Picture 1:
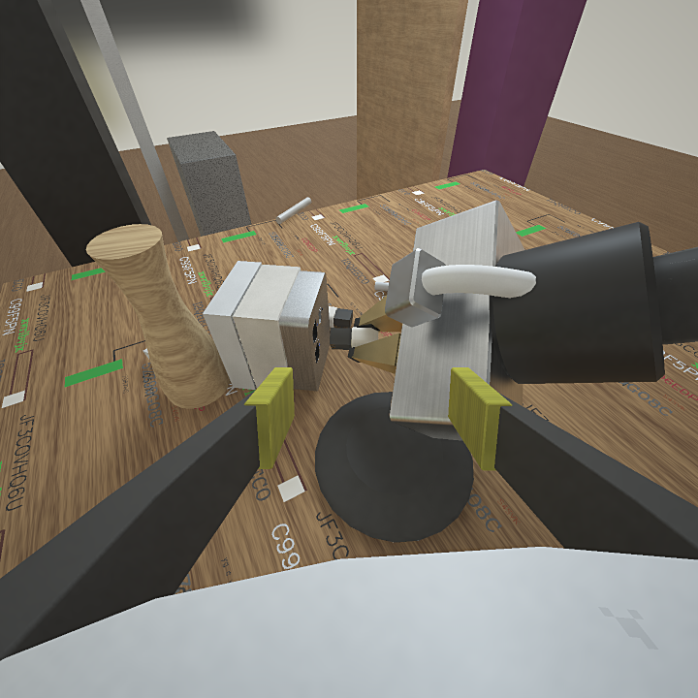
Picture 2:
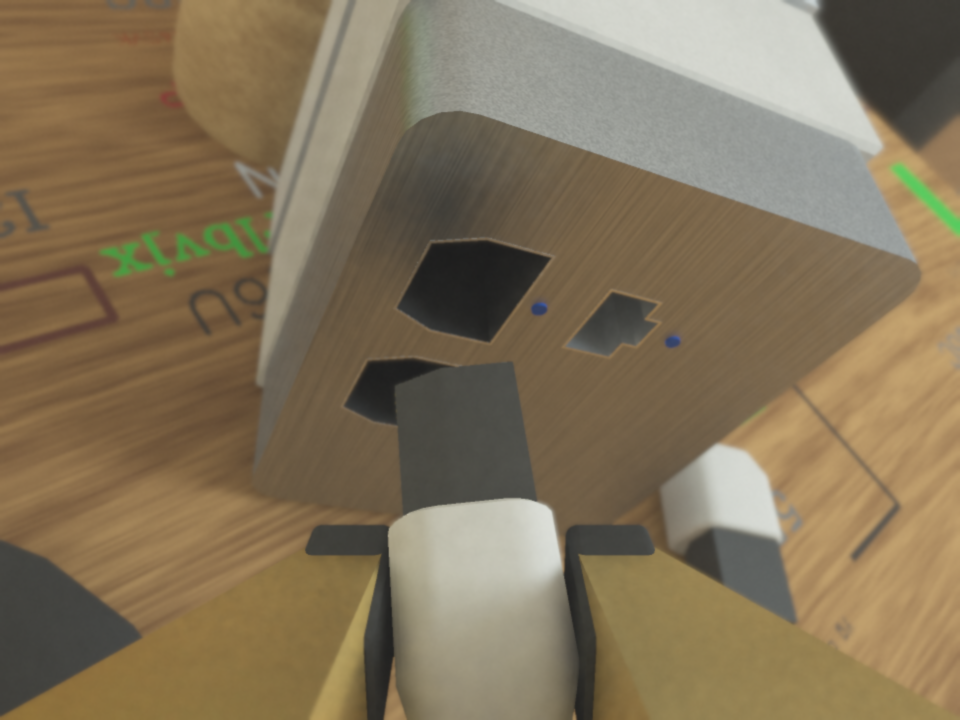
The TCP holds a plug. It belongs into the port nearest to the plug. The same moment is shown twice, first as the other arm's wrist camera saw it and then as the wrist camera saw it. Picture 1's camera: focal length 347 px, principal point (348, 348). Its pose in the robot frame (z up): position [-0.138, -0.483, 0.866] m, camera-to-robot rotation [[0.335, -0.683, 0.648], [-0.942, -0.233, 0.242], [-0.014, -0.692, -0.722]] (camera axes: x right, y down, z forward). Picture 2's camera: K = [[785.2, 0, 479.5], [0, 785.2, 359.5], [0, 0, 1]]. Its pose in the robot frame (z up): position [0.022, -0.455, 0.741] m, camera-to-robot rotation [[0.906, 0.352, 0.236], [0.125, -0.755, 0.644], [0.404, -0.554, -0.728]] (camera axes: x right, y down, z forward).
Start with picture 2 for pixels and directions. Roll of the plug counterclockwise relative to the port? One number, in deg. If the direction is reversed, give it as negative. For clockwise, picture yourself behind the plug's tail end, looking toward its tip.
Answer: +23.9

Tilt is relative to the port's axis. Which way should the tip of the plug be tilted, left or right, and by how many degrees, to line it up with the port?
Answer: Right, 3.4 degrees

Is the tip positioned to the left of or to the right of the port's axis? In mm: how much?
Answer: left, 2 mm

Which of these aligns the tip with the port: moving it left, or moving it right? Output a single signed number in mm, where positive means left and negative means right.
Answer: -2

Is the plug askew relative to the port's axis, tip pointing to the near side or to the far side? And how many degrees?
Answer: far side, 0.6 deg

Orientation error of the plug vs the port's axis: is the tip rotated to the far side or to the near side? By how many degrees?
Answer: far side, 0.6 deg

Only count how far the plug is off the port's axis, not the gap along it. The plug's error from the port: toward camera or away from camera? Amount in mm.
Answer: Away from camera, 6 mm.

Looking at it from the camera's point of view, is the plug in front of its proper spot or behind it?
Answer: behind
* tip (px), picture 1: (331, 339)
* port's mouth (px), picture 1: (314, 332)
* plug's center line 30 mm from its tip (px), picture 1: (368, 340)
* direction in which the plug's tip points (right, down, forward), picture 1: [-0.99, -0.03, 0.10]
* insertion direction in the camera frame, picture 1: [-0.99, -0.09, 0.11]
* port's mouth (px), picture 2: (467, 290)
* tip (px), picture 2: (455, 407)
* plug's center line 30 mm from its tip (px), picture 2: (486, 675)
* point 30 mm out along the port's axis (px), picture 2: (481, 523)
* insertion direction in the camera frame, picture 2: [-0.06, -0.81, 0.58]
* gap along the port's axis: 13 mm
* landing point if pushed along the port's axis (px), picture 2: (451, 321)
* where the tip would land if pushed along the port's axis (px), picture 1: (315, 337)

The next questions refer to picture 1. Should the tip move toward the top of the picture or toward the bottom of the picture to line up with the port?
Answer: up

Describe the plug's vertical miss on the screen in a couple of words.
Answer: Too far down

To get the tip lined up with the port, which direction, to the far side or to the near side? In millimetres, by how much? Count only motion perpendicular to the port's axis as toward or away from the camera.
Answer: near side, 5 mm
